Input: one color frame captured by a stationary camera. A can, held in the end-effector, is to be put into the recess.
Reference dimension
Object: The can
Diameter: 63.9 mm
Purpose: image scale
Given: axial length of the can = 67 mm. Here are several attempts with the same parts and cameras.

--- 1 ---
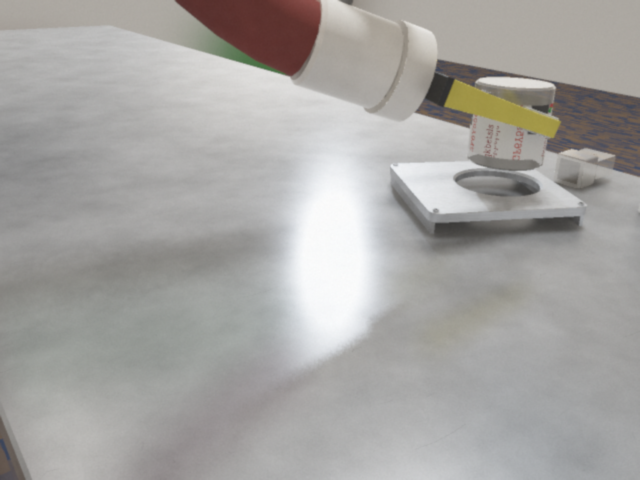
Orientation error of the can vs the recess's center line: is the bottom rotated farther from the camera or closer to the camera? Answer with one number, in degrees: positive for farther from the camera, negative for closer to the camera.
-3

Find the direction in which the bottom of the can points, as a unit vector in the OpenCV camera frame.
[-0.04, 0.93, 0.37]

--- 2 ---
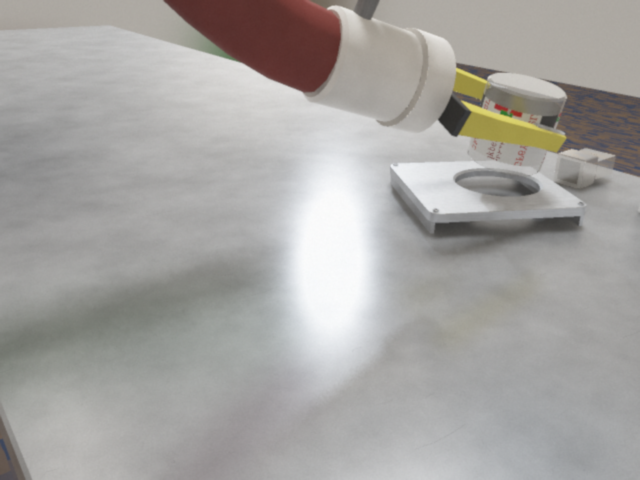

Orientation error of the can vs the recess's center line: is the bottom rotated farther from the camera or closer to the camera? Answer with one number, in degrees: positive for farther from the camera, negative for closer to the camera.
5

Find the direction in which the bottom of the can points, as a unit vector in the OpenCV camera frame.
[-0.15, 0.84, 0.51]

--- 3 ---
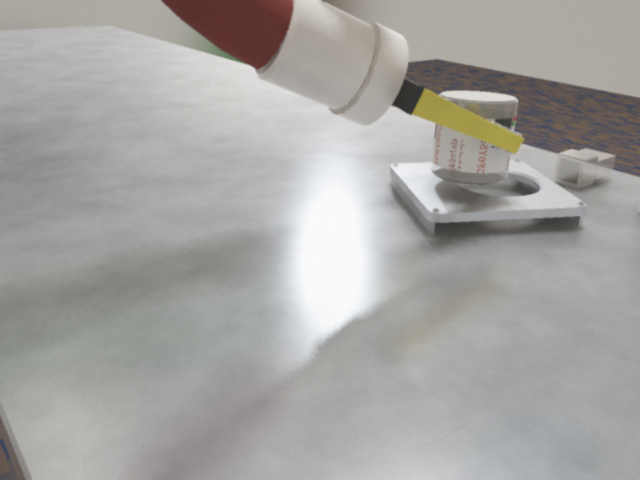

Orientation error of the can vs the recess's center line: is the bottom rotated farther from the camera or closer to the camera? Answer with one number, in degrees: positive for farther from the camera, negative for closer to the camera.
-4

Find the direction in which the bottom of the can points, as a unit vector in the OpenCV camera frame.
[-0.04, 0.94, 0.34]

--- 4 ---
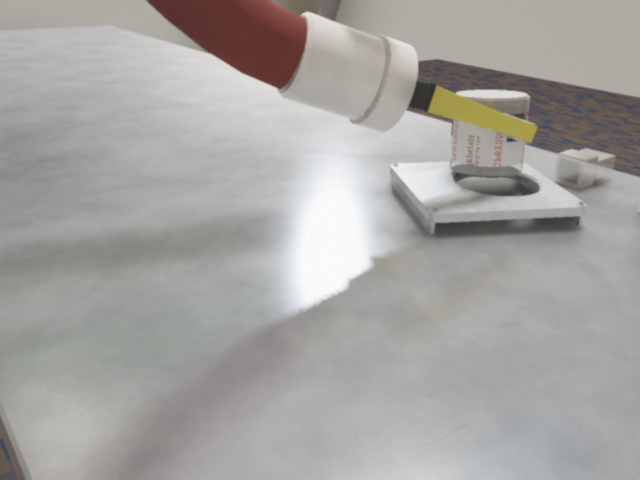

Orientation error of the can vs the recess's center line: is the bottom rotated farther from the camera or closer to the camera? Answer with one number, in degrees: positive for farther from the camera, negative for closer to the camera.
-4

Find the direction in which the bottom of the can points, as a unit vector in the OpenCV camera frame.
[0.01, 0.94, 0.33]
